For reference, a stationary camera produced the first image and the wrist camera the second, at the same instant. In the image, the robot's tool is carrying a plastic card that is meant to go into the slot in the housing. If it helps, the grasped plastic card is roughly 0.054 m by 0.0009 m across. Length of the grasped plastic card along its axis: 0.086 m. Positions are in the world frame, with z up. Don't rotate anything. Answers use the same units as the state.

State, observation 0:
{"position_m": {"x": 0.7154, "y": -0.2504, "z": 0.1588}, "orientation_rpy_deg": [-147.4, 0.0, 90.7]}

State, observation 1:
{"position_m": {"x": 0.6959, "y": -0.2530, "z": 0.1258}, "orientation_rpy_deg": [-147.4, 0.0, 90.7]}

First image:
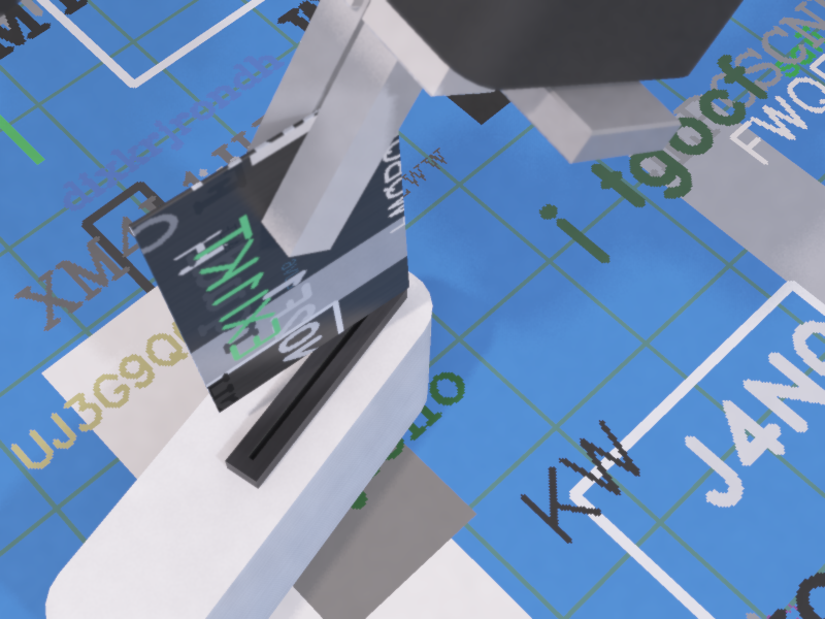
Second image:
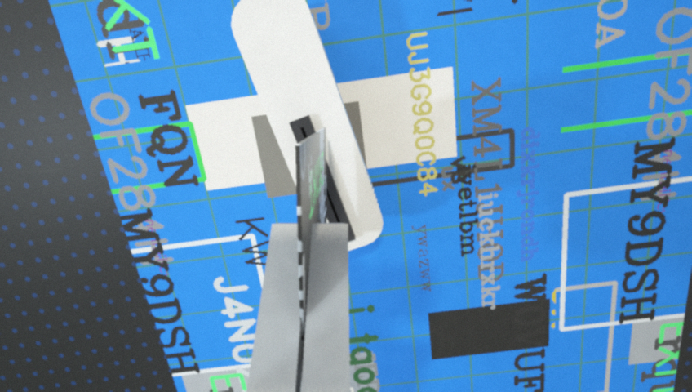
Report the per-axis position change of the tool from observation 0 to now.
{"x": -0.0195, "y": -0.0026, "z": -0.0330}
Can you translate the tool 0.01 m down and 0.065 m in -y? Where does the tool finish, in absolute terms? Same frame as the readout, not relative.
{"x": 0.6959, "y": -0.3180, "z": 0.1158}
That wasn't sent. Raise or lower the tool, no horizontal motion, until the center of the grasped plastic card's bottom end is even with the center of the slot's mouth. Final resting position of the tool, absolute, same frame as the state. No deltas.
{"x": 0.6959, "y": -0.2530, "z": 0.1155}
